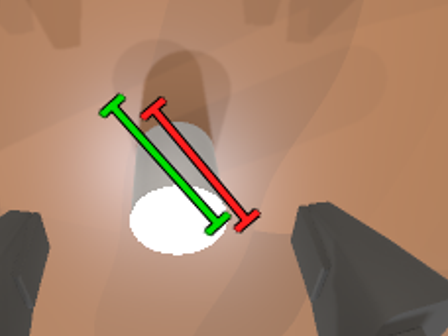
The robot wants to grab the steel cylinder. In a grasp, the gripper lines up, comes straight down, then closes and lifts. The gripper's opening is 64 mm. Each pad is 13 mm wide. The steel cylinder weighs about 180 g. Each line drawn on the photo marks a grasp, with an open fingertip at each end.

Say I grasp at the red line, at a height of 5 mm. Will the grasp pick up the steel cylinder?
Yes
